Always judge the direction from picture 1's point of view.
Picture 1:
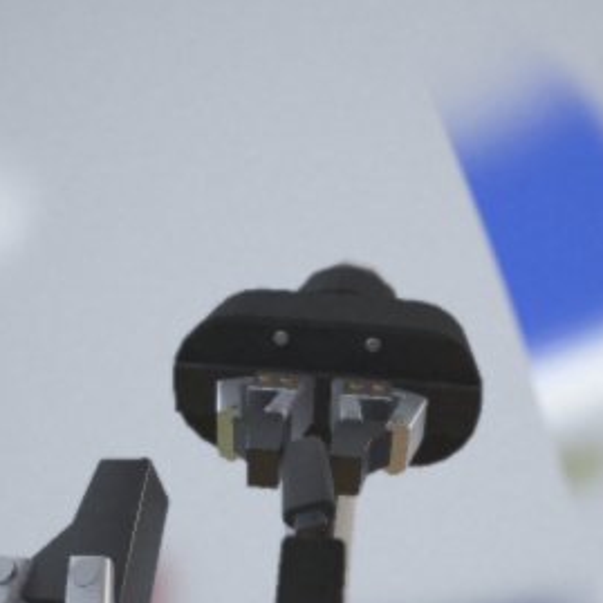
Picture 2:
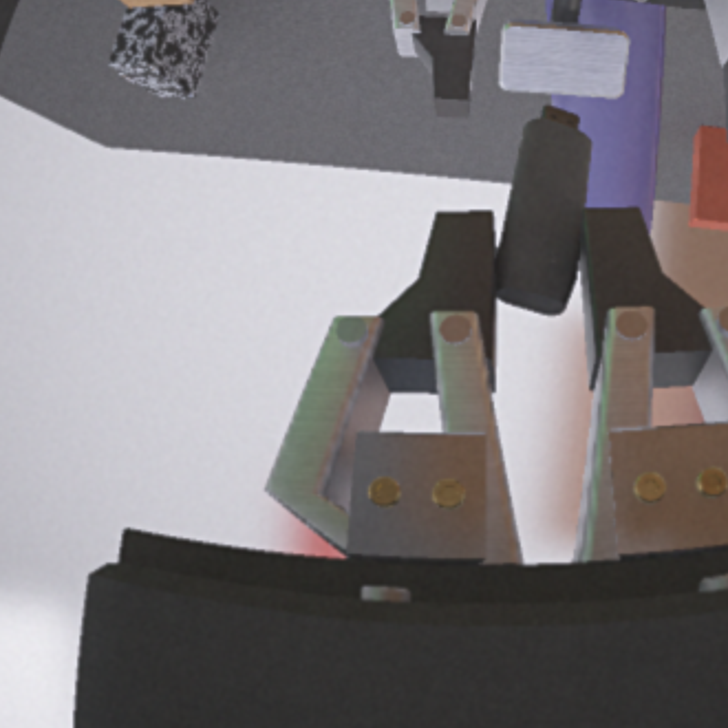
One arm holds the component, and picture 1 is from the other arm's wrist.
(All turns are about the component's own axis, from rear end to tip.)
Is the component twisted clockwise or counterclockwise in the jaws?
counterclockwise

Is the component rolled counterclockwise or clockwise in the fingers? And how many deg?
19 deg counterclockwise

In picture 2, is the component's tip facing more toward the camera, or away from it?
away
